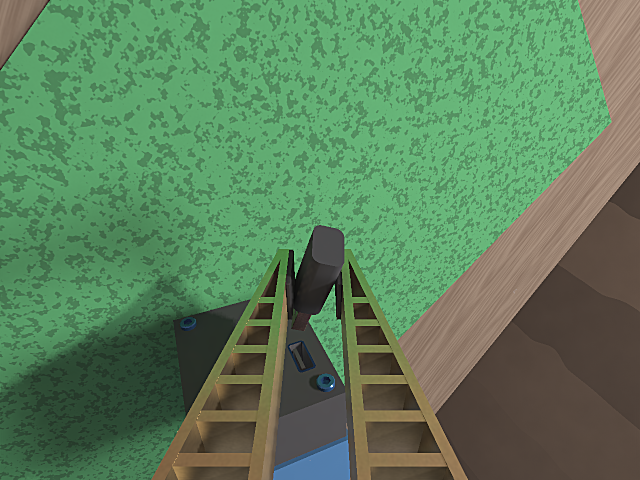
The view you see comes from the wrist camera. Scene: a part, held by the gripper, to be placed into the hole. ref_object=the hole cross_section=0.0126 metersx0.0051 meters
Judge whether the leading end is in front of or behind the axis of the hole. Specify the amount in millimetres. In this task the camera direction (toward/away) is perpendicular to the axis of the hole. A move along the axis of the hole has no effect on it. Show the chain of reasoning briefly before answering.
Leading end at (298, 315), hole at (301, 355)
Gap along the axis ≈ 17.2 mm
Pushed straight in, it lands at (300, 350)
Its miss has a component of 5.8 px away from the viewer
Scale that way ≈ 2.13 px/mm
Offset = 5.8 / 2.13 = 2.7 mm
Answer: 2.7 mm behind
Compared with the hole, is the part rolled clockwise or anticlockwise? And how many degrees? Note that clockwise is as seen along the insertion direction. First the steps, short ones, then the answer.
Across its leading end, its midline runs from (292, 313) to (305, 316)
Matched to the hole, that would run from (292, 316) to (304, 314)
So it's rolled about 23° clockwise
Answer: 23 degrees clockwise
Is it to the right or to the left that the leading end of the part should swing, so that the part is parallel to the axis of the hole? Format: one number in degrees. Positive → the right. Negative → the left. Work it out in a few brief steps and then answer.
Leading end at (298, 315)
30 mm back along its center line: (322, 259)
If it were straight, that would be at (294, 241)
The difference has a component of 26.1 px to the right
At about 3.39 px/mm, that's 26.1 / 3.39 = 7.7 mm
Its back end leans asin(7.7 / 30) = 15° that way, so its leading end points to the left
Answer: 15
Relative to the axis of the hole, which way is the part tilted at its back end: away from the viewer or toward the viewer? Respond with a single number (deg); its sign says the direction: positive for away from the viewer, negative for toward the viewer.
-16
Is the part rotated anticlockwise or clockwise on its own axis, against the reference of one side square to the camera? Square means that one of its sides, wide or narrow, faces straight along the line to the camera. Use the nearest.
anticlockwise
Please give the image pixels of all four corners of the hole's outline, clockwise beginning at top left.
(288, 345), (301, 341), (314, 366), (300, 371)
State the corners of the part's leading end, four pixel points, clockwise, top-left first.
(293, 299), (306, 301), (304, 331), (290, 329)
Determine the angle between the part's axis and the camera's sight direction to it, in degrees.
34
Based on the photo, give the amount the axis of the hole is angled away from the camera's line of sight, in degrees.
41
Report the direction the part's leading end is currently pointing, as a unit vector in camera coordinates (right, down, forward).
[-0.26, 0.67, 0.70]
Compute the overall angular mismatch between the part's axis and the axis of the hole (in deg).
22
